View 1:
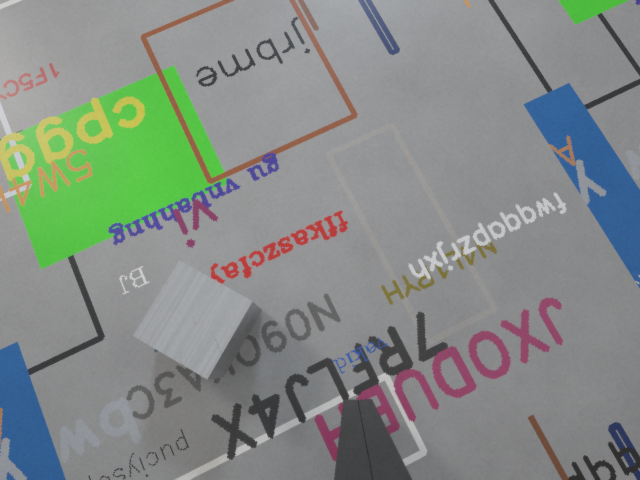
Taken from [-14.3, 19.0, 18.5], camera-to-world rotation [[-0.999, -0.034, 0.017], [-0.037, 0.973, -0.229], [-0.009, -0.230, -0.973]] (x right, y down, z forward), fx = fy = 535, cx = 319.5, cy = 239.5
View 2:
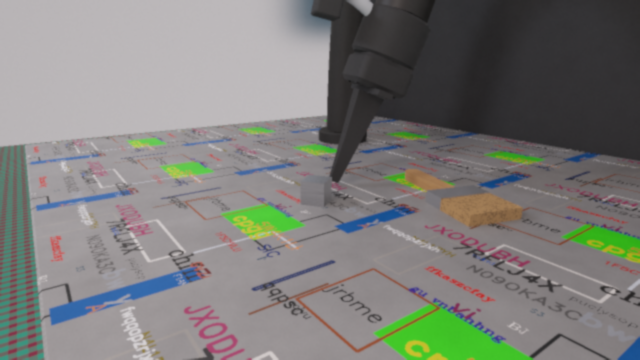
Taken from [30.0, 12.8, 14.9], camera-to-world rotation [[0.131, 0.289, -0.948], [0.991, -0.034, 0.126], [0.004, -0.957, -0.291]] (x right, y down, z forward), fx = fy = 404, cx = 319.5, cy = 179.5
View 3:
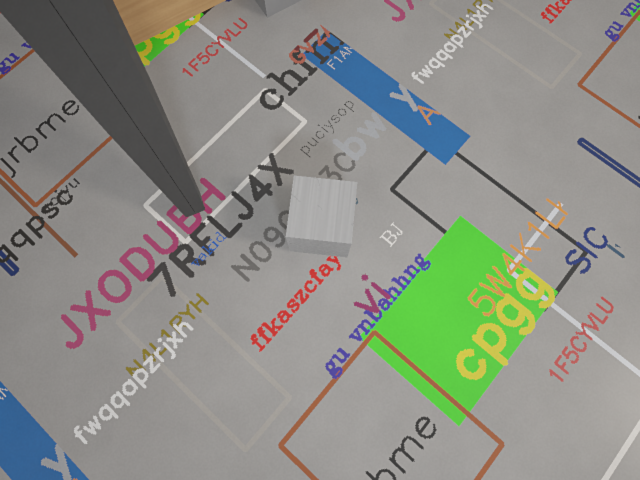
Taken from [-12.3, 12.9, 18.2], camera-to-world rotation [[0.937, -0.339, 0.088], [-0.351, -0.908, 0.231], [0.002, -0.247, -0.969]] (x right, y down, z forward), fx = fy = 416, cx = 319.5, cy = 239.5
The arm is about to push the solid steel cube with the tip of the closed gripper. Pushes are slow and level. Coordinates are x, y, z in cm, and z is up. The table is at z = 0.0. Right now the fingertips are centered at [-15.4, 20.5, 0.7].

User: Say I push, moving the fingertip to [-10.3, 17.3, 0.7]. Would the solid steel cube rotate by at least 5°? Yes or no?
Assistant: Yes
